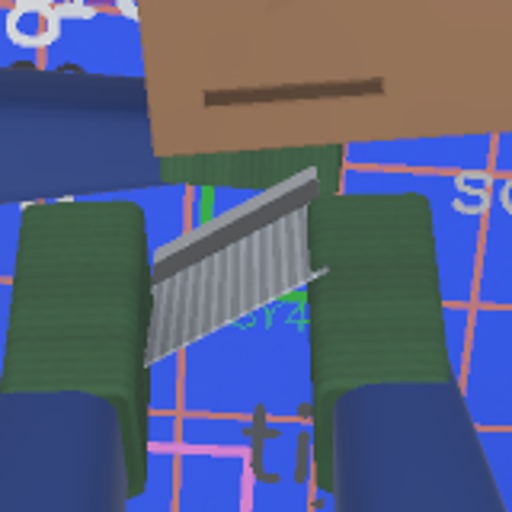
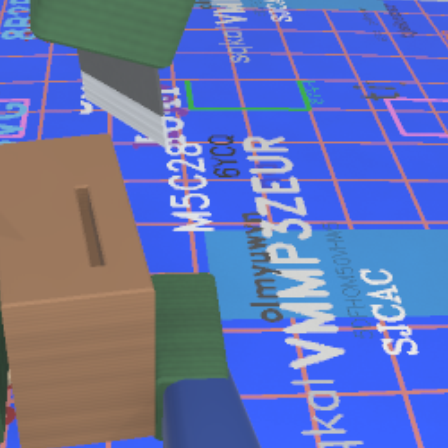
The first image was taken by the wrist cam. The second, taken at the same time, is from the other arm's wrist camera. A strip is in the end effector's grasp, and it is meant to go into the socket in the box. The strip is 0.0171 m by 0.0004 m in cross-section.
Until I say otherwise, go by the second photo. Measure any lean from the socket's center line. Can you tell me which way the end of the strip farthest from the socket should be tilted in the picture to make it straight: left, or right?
Right

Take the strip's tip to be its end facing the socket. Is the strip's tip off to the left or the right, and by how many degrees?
The right, 7°

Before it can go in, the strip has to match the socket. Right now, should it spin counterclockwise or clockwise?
clockwise

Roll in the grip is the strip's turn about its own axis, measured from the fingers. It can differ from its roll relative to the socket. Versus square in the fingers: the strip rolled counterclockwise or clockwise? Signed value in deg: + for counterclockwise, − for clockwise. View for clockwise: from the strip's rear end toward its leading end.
28

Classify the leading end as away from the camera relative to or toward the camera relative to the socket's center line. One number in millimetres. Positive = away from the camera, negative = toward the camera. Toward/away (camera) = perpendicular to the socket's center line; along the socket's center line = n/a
-6

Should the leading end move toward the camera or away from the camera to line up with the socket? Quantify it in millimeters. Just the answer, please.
Away, 6 mm

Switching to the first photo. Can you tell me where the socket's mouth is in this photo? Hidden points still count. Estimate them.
(293, 93)

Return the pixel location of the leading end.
(235, 209)

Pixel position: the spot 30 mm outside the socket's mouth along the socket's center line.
(298, 218)

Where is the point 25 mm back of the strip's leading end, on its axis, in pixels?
(232, 306)

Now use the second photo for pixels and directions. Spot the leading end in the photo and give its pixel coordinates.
(125, 121)

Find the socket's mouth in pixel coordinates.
(89, 223)

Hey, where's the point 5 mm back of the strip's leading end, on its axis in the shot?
(118, 83)

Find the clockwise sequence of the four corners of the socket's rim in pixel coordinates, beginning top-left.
(75, 187), (87, 185), (105, 264), (91, 265)

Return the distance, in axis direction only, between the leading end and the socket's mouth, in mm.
18 mm

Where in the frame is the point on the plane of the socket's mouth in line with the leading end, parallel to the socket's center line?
(128, 246)

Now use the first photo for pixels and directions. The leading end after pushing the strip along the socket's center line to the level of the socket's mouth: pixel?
(238, 135)
